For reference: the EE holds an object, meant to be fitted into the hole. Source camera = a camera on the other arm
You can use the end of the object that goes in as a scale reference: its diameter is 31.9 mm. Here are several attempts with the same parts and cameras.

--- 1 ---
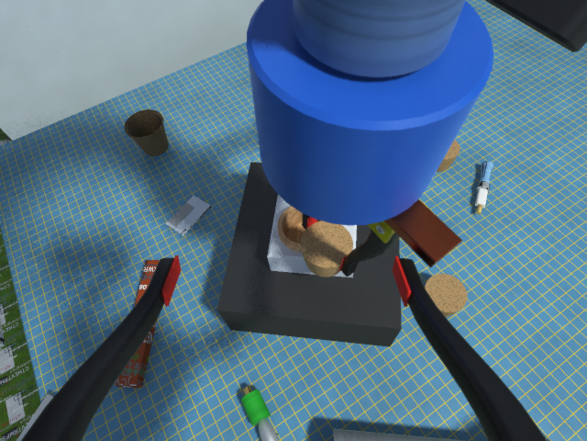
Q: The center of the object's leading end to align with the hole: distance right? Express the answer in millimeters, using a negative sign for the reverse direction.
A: -15
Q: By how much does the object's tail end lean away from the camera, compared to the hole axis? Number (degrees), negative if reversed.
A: -2
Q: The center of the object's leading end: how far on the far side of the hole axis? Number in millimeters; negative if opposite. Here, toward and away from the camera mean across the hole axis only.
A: -28

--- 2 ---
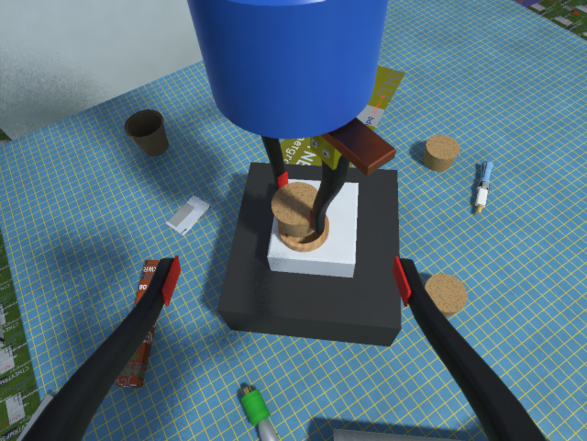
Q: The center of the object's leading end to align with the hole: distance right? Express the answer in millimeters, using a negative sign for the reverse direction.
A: 2
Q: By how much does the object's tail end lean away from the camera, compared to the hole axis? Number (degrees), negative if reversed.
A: -1
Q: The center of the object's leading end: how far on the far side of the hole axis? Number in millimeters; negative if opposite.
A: -2

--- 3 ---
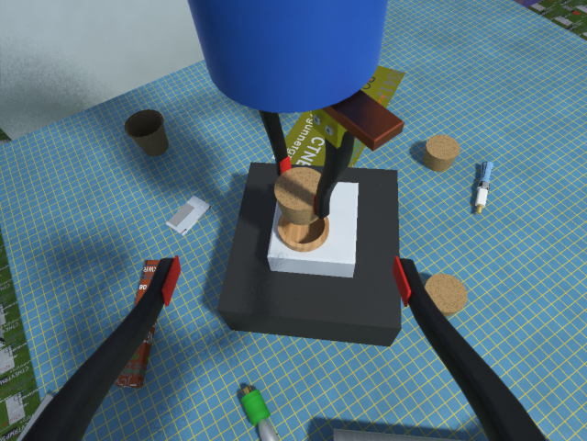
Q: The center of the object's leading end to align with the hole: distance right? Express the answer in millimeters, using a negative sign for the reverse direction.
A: 0
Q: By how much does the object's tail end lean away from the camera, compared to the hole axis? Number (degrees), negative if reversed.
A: 0
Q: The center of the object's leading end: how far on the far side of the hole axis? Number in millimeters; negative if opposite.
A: 0

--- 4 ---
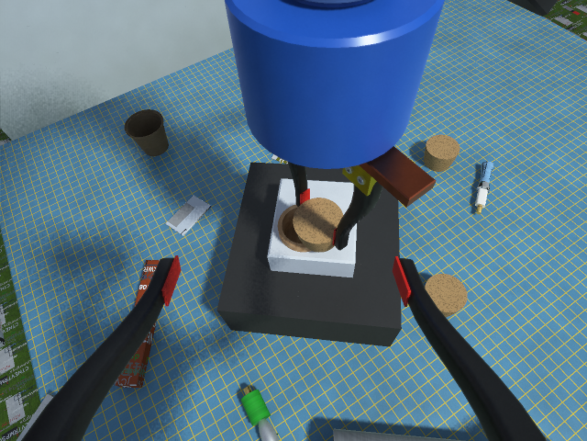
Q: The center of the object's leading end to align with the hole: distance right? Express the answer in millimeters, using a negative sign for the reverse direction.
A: -12
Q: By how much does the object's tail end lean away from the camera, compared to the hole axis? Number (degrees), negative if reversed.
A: -6
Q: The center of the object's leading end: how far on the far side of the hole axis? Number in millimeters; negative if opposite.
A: -11

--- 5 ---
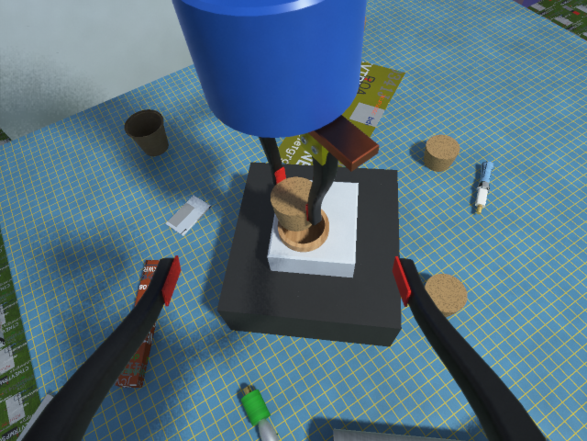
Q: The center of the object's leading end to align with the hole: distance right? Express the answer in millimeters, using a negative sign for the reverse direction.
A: 4
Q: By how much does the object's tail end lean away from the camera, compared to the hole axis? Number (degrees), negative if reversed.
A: 3
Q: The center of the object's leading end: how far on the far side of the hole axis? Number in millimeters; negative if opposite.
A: 5

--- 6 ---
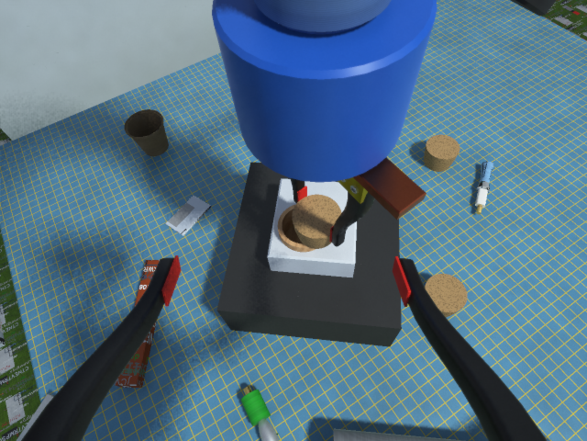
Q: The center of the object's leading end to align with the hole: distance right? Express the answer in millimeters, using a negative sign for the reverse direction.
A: -10
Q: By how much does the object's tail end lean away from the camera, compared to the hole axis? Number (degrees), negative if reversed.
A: -4
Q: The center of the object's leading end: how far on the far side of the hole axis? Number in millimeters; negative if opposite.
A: -7

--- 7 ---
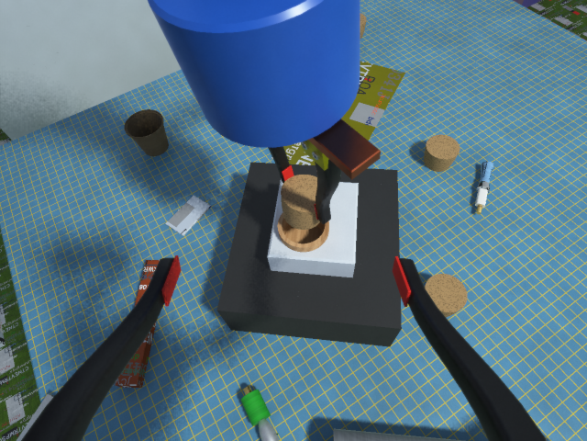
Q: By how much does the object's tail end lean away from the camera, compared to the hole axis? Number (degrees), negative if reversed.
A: 5
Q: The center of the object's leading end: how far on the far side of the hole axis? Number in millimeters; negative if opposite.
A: 4

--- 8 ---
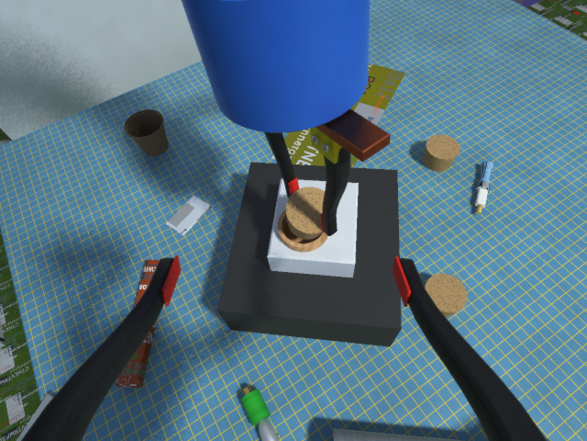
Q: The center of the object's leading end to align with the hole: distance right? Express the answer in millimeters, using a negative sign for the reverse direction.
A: -3
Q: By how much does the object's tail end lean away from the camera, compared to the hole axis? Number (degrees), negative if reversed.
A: -13
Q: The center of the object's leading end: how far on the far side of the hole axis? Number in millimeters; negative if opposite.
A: 1
